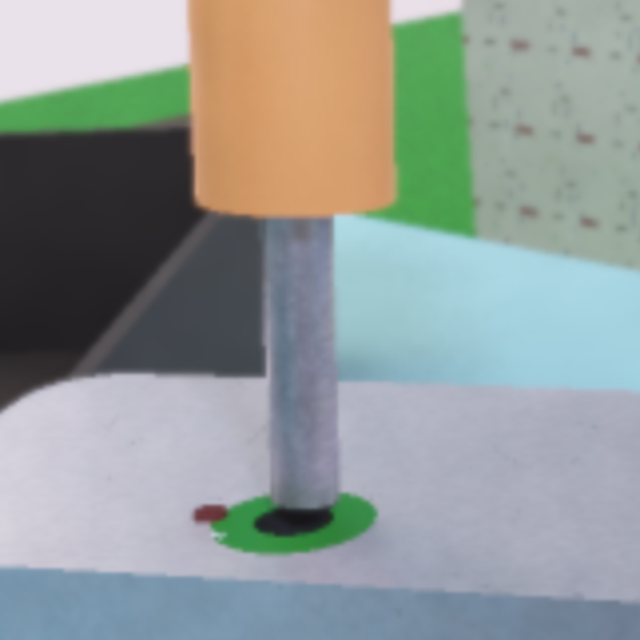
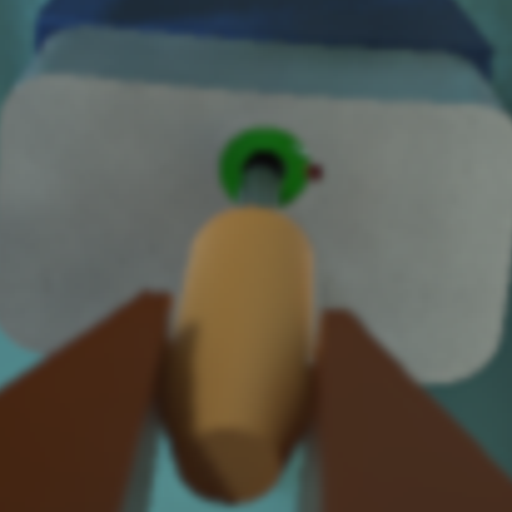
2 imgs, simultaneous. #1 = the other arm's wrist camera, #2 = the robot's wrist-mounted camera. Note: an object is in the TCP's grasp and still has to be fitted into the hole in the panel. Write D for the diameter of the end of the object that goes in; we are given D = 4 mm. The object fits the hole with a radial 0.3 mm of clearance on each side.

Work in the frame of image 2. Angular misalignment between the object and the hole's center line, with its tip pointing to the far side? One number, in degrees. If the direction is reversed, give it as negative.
-4

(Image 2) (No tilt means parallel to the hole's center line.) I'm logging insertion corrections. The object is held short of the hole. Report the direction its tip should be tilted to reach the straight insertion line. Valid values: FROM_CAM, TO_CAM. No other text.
FROM_CAM

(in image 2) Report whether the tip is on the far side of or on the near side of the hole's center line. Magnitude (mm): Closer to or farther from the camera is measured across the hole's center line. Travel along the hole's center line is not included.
far side, 1.3 mm

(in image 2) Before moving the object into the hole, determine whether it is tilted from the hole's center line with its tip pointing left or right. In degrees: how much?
right, 3°

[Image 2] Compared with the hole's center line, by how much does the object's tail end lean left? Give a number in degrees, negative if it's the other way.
3
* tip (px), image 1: (306, 508)
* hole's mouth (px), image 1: (293, 521)
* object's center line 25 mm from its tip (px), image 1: (292, 70)
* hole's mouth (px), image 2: (264, 169)
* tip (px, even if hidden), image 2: (260, 181)
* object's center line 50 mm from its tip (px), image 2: (228, 464)
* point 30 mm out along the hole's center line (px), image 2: (267, 285)
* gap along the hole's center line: 0.3 mm
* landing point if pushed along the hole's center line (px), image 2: (260, 181)
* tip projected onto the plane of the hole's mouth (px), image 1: (306, 512)

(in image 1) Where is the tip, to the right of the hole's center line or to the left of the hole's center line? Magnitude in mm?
right, 0.8 mm

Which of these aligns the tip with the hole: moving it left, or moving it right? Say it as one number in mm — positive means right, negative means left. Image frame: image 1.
-0.8
